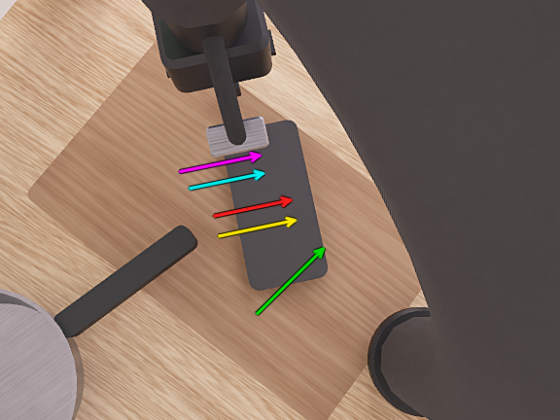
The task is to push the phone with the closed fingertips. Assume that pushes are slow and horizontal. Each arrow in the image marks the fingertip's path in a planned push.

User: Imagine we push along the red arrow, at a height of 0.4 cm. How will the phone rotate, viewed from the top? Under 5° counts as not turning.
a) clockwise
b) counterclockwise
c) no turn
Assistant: c
